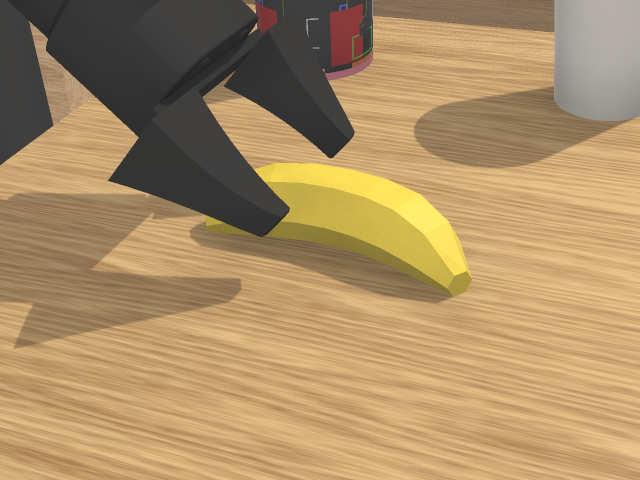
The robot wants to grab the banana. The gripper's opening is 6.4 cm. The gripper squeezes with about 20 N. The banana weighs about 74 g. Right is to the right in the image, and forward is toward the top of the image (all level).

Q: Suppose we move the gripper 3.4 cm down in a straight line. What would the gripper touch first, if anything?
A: The table
